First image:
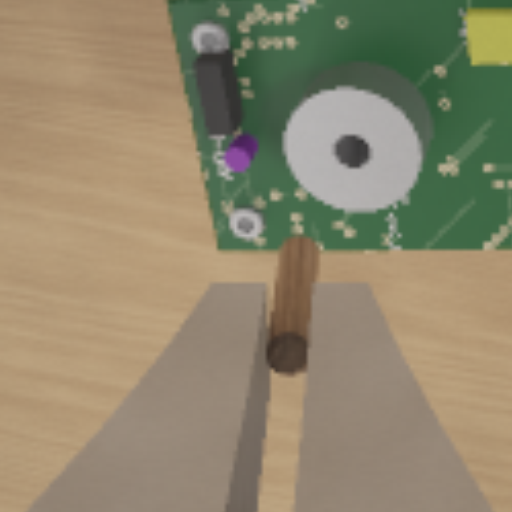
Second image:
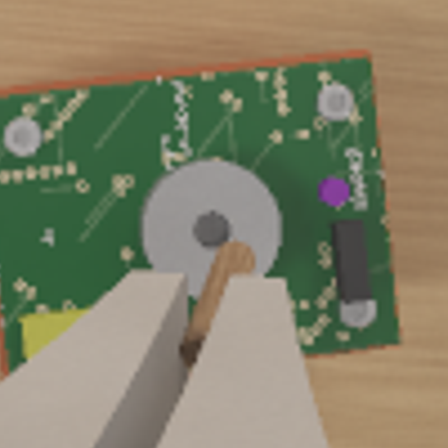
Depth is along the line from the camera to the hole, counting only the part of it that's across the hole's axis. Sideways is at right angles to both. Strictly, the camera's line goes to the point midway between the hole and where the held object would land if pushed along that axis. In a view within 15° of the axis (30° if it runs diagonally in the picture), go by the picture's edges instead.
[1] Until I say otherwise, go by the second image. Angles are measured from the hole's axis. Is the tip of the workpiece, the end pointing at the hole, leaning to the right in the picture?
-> Yes
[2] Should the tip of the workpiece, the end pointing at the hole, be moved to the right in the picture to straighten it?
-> No
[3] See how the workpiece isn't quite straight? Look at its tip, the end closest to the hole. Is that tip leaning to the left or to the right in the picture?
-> Right
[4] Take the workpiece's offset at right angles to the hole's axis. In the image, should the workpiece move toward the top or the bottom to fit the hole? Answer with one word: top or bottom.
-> top
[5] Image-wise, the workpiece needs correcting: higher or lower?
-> Higher
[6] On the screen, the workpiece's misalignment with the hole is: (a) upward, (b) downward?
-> (b) downward
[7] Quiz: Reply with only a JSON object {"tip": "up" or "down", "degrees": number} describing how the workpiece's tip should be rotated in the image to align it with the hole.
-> {"tip": "down", "degrees": 13}
